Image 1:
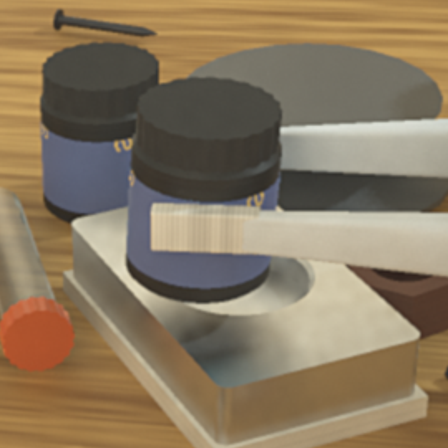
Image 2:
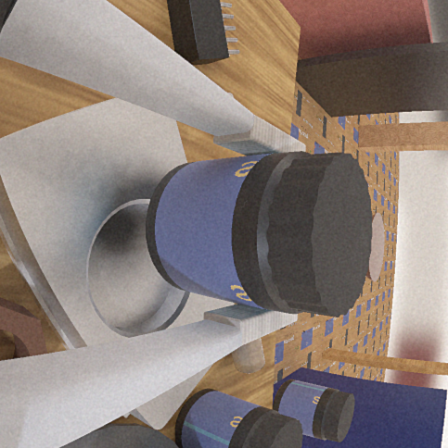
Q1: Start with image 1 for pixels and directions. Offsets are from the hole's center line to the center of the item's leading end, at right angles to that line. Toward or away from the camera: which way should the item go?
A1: Away from the camera

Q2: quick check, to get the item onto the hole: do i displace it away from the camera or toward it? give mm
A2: away from the camera, 17 mm

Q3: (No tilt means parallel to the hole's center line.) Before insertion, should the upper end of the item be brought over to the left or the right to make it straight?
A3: left

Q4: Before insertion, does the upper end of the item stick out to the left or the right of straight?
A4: right

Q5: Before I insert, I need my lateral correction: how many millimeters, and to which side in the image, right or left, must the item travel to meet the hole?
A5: 14 mm, right

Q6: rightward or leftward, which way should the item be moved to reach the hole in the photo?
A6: rightward
